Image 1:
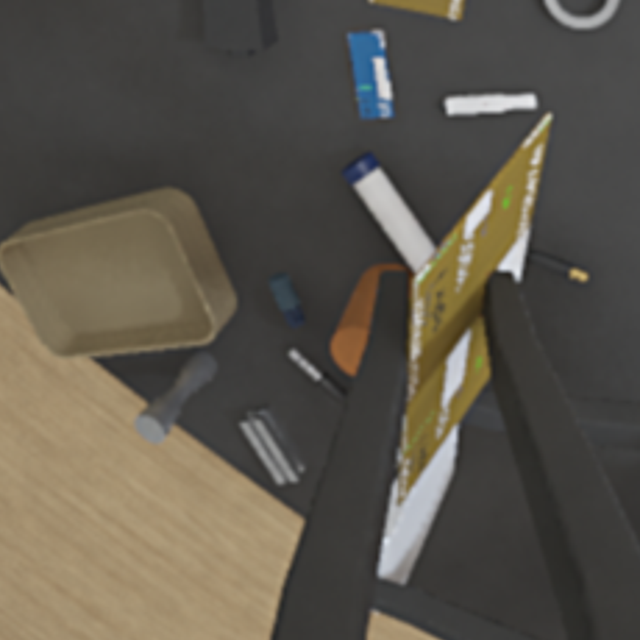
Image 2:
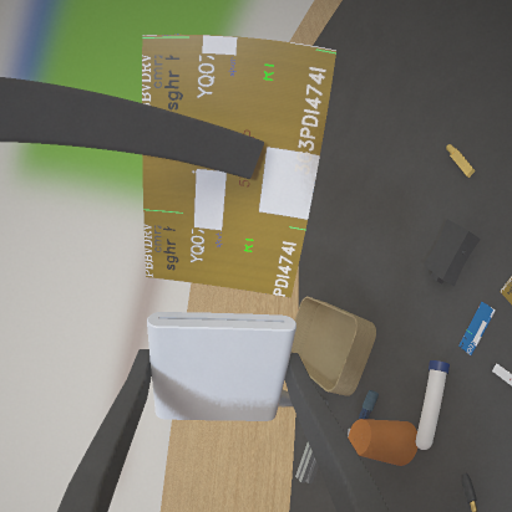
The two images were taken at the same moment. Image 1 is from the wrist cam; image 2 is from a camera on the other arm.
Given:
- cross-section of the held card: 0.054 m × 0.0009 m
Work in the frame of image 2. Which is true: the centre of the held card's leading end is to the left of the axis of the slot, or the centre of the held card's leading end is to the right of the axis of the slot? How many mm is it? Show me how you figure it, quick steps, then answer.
Tip at (217, 286), slot at (222, 319)
Gap along the axis ≈ 24.9 mm
Pushed straight in, it lands at (214, 338)
Its miss has a component of 6.3 px left
Scale that way ≈ 2.4 px/mm
Offset = 6.3 / 2.4 = 2.6 mm
=> Left, 2.6 mm
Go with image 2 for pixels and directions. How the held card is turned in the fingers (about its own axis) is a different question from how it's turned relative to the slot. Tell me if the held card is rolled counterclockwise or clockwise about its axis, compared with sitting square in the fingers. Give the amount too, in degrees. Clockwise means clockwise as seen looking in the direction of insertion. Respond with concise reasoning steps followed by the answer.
Across its tip, its midline runs from (149, 277) to (287, 296)
Square in the fingers, that would run from (149, 298) to (278, 276)
So it's rolled about 32° clockwise
=> Clockwise, 32°
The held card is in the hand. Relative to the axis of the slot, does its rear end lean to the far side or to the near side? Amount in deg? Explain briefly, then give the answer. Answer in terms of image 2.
Tip at (217, 286)
50 mm back along its center line: (228, 151)
If it were straight, that would be at (224, 150)
The difference has a component of 0.9 px to the near side
At about 0.62 px/mm, that's 0.9 / 0.62 = 1.5 mm
Its rear end leans asin(1.5 / 50) = 2° that way, so its tip points to the far side
=> Near side, 2°
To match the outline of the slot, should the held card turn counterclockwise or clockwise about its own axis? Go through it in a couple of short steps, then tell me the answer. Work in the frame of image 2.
Across its tip, its midline runs from (149, 277) to (287, 296)
Matched to the slot, that would run from (147, 283) to (286, 290)
So it's rolled about 10° clockwise
=> Counterclockwise
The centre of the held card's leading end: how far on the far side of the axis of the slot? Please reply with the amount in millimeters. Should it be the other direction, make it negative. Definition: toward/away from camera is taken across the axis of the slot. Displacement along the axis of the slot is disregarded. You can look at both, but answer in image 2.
-13.8
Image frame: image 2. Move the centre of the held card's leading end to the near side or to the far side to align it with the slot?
Far side
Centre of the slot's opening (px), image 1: (408, 446)
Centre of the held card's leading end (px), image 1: (452, 428)
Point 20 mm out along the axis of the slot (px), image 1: (408, 411)
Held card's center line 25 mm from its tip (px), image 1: (461, 374)
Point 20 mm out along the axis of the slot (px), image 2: (225, 279)
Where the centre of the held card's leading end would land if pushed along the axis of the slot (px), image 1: (448, 471)
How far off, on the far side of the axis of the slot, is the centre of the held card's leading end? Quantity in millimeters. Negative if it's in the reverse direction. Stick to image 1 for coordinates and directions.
-7.6
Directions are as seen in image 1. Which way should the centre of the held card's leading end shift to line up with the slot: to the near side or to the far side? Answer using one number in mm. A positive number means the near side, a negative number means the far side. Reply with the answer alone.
-7.6
